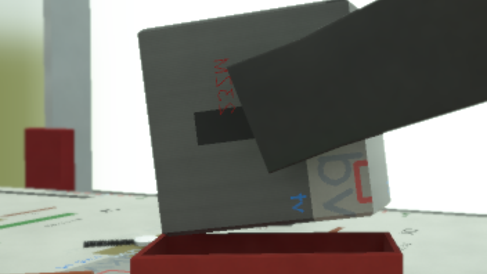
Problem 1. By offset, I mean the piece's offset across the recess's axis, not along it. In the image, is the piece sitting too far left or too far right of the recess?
Right

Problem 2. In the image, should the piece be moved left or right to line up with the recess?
Left

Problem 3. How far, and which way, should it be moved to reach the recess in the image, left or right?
1.4 mm left

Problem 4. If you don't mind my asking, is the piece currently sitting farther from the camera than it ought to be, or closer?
farther

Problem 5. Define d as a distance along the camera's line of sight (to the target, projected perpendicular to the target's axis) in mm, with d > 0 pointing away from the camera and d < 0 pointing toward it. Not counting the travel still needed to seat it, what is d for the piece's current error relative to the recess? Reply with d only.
7.1

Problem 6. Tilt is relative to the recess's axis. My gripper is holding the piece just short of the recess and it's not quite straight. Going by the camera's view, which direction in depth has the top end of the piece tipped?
Away from the camera

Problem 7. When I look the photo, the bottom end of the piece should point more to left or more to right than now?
left
